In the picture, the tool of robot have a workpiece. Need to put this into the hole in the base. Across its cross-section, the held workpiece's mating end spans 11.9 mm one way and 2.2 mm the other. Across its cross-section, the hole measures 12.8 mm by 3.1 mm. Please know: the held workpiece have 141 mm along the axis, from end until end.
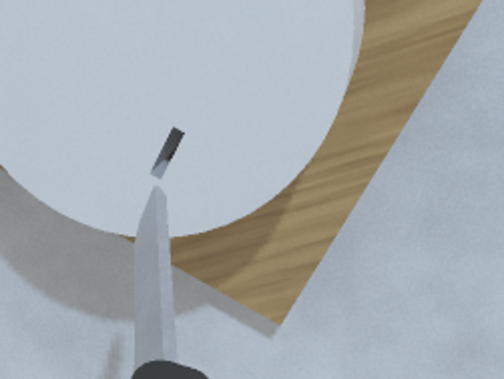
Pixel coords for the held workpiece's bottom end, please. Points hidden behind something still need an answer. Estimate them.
[149, 203]
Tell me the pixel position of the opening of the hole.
[166, 153]
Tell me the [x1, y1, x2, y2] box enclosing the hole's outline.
[149, 126, 184, 180]
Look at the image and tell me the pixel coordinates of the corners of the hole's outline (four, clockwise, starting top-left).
[173, 126], [184, 132], [161, 180], [149, 173]
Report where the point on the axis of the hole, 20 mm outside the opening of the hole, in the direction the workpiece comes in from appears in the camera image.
[144, 175]
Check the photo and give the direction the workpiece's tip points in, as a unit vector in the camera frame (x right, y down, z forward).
[-0.03, -0.50, 0.87]
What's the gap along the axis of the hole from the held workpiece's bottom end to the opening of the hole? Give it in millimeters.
30 mm
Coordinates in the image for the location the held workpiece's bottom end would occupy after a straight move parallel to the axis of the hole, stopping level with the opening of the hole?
[182, 167]
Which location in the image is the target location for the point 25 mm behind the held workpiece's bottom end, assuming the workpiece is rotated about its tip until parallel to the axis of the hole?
[113, 242]
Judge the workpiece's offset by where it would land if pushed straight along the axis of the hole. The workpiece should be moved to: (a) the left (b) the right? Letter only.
a
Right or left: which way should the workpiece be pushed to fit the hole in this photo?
It should be pushed to the left.
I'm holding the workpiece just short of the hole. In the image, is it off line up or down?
down
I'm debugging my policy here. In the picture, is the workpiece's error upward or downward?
Downward
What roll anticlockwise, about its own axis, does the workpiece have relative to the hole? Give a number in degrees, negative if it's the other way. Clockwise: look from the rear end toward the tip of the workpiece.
+4
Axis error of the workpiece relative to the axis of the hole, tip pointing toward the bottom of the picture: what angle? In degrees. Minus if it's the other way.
-8
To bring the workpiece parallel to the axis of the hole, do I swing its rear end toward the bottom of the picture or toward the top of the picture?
up
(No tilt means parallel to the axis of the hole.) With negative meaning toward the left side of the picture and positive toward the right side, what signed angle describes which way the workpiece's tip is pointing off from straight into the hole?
-15°
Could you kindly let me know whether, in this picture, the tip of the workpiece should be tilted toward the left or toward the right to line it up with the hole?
The tip should be tilted toward the right.
